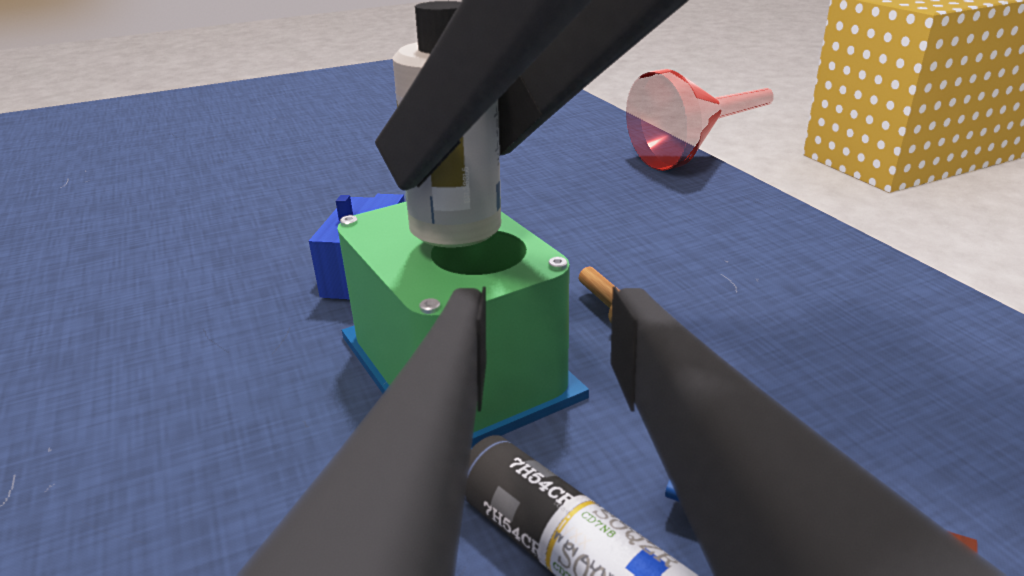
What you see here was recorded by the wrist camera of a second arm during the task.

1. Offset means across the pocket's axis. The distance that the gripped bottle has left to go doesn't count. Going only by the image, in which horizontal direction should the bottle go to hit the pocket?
Rightward
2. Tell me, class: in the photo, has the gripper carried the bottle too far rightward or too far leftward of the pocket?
It has carried it too far leftward.
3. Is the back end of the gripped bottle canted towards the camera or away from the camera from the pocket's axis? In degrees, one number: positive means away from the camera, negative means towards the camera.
1
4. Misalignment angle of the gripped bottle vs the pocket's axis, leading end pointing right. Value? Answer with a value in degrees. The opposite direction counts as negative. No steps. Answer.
-1
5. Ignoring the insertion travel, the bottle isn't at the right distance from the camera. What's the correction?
Bring it closer to the camera.
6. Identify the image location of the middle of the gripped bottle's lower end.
[455, 229]
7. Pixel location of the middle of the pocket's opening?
[478, 251]
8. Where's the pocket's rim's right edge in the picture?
[526, 247]
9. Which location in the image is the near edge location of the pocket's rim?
[481, 274]
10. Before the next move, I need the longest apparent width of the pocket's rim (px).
96 px
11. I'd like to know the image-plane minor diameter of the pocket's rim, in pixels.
45 px
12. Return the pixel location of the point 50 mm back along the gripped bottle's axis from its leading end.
[446, 76]
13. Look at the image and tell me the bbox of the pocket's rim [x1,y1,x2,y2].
[430, 229, 526, 275]
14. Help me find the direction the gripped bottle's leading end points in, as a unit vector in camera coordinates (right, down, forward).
[0.02, 0.87, 0.49]
